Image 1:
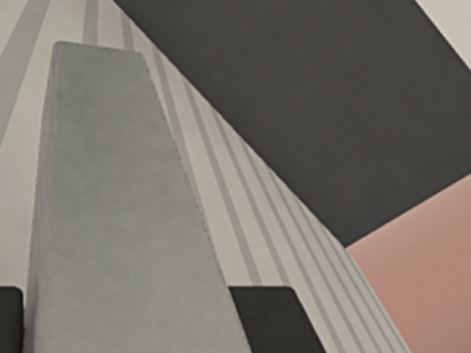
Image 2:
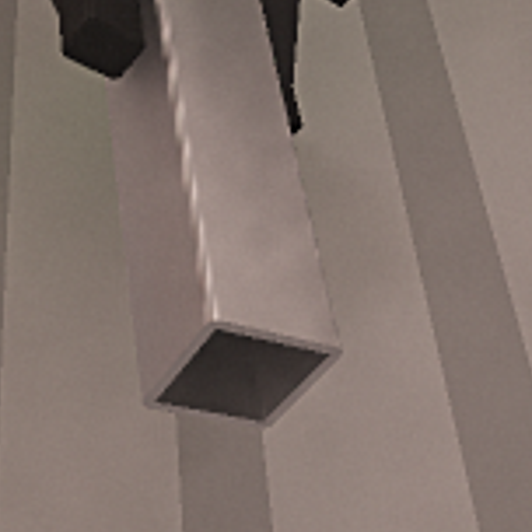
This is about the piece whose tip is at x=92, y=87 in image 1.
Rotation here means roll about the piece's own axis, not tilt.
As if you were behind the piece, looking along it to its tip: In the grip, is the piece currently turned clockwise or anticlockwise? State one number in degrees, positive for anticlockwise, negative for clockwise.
-9
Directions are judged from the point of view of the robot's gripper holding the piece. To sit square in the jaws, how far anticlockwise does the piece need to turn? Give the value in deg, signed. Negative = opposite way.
9
